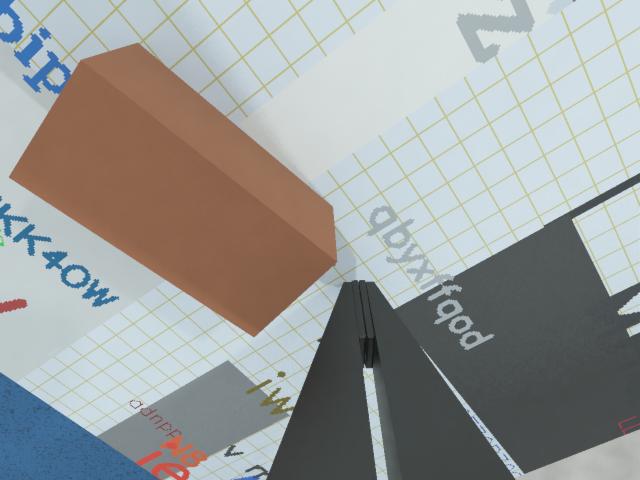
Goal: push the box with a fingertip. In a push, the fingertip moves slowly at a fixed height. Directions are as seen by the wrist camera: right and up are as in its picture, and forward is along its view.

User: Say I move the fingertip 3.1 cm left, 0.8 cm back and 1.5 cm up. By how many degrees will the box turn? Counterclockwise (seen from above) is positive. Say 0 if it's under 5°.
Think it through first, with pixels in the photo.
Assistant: The push goes from [357, 294] to [255, 248].
In the photo, it goes mostly left.
The center of mass is at [197, 194]. Projected to the push's height, it's at [206, 178].
The push's line passes below the center of mass.
Pushing left, below the center of mass, turns it clockwise.
Answer: -15

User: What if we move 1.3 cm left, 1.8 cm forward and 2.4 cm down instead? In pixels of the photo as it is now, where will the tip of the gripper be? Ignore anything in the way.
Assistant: [316, 356]

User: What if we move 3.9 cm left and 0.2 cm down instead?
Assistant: [233, 301]
